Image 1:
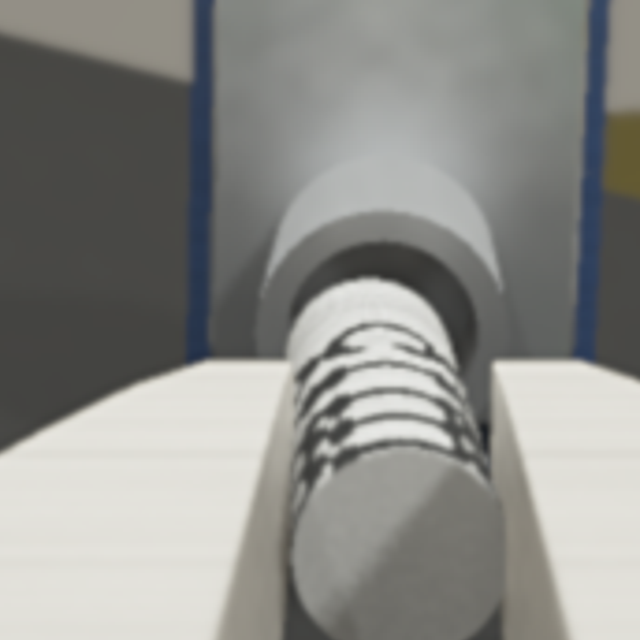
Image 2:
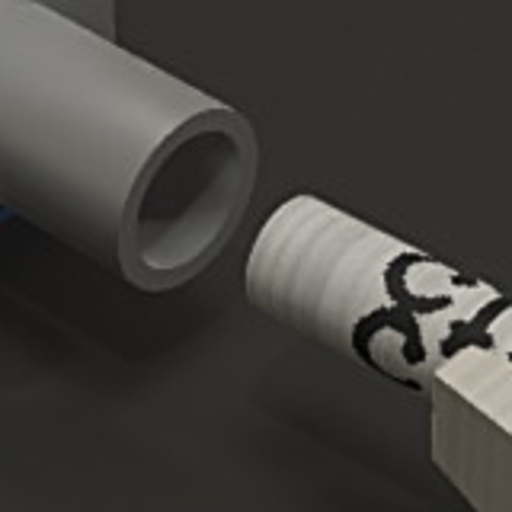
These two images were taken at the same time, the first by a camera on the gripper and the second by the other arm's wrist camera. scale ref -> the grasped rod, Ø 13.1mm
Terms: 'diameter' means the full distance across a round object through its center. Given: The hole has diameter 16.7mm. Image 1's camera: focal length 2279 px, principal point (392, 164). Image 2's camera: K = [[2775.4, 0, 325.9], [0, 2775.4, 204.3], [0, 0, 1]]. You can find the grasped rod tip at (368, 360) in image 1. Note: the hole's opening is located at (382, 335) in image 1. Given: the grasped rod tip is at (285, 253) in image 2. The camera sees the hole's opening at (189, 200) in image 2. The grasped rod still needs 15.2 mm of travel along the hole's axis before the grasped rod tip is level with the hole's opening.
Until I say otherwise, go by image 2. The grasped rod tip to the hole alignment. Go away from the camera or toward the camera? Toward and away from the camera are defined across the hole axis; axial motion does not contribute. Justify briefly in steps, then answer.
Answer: Image 2: tip at (285, 253), hole at (189, 200)
Image 1: tip at (368, 360), hole at (382, 335)
Let g be the gap along the axis, d the offset away from image 2's camera, and s the offset downward in image 2
s ≈ -0.2 mm
In image 2 it looks 11.6 mm out along the axis: 0.83 g + 0.56 d = 11.6
In image 1 it looks -1.1 mm across the axis (right is positive): 0.68 d - 0.73 s = -1.1
Solving: g = 15.2 mm, d = -1.8 mm
Answer: away
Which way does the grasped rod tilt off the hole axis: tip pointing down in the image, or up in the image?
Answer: down
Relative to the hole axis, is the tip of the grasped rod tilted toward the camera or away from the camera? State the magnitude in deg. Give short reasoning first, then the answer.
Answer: If it were straight, the grasped rod would be seen about 59° from end-on
It's seen about 61° from end-on
Its back end leans 61 - 59 = 2° away from the camera, so its tip points toward the camera
Answer: 2° toward
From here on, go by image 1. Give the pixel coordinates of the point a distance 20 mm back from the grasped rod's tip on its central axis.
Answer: (379, 428)
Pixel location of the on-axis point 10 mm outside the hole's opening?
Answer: (381, 363)
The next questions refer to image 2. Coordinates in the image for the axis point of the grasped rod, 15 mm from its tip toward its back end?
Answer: (397, 310)
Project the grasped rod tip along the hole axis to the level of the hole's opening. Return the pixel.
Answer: (182, 193)
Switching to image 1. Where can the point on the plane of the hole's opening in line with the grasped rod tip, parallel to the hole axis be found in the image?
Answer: (369, 318)
